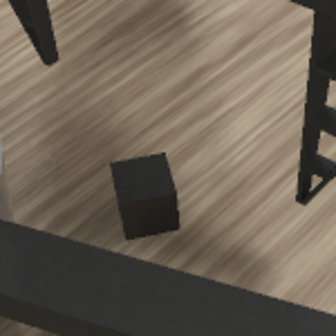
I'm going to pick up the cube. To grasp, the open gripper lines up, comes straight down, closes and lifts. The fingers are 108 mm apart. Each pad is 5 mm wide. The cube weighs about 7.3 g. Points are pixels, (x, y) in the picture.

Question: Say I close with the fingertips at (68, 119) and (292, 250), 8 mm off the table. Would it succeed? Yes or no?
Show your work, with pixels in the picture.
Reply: Way in: clear.
The fingers overlap it by 12 mm from their tips.
They only catch its edge, so the first finger pushes it aside.
Answer: No
